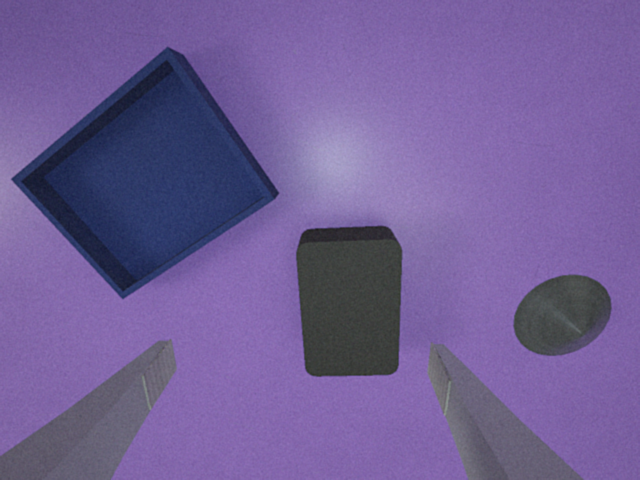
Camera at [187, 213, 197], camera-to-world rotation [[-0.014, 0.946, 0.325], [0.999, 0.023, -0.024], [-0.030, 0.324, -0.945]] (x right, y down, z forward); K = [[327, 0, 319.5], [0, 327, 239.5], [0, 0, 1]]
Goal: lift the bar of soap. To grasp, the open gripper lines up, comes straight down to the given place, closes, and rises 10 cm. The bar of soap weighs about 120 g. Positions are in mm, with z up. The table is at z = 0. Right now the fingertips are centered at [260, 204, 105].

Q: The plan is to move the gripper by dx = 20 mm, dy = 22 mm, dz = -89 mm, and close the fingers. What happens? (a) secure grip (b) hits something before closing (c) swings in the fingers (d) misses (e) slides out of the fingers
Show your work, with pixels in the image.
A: Open fingertips: [278, 287] and [418, 288]
Their height above the table: 16 mm
Way in: clear.
The fingers overlap it by 11 mm from their tips.
Width at the pads: 59 mm
Once gripped, the pads press on it head-on.
Weight: about 120 g
Center of mass: [349, 302], 11 mm horizontally from the middle of where it's gripped
The pads can hold that.
Answer: a
